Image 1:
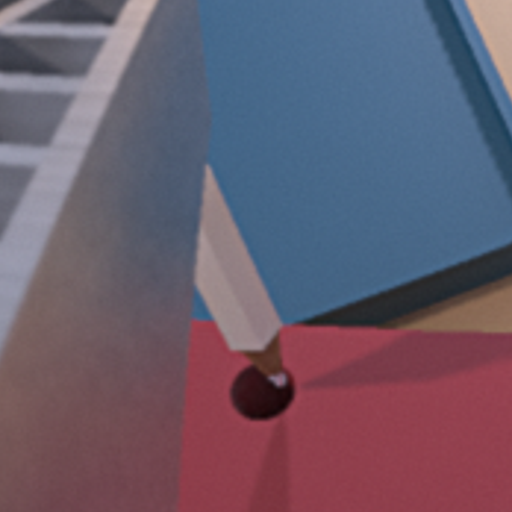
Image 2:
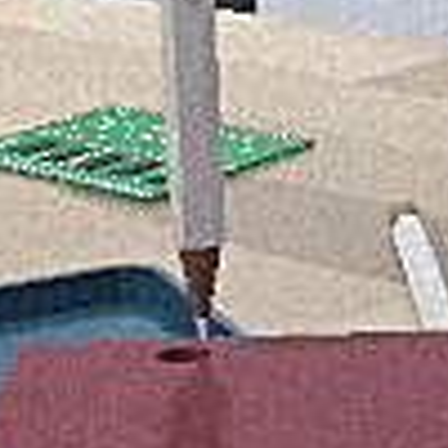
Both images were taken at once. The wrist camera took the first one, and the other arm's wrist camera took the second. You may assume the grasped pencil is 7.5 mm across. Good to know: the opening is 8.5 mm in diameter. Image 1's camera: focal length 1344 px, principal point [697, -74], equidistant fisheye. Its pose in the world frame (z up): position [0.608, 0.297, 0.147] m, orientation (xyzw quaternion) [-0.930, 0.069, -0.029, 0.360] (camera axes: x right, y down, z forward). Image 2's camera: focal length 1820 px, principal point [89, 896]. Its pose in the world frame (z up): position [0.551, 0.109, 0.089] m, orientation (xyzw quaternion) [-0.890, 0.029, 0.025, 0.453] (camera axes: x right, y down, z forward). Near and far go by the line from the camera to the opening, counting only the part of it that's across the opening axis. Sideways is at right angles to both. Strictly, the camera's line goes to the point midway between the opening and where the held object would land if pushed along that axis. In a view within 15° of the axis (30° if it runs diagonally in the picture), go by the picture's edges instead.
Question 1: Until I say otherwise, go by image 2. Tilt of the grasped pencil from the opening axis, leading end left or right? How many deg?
Right, 1 deg
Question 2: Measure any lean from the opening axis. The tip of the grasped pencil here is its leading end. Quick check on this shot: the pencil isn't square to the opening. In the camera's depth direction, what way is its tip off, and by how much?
Toward the camera, 2°
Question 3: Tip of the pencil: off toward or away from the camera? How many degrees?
Toward, 2°
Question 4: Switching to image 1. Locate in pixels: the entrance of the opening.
[262, 390]
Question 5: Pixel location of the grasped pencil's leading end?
[280, 382]
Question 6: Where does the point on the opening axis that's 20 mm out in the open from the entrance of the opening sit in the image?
[217, 305]
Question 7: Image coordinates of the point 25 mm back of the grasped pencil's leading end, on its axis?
[220, 264]
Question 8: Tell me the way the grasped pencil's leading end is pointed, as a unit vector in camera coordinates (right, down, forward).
[0.02, 0.75, 0.66]
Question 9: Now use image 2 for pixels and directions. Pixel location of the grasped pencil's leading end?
[204, 339]
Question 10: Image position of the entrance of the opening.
[184, 355]
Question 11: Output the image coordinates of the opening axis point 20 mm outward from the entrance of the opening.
[179, 208]
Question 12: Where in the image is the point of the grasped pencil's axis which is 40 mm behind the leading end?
[188, 29]
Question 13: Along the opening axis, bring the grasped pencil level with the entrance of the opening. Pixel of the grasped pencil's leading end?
[204, 354]
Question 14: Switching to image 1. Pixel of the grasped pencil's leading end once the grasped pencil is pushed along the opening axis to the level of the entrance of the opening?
[285, 390]
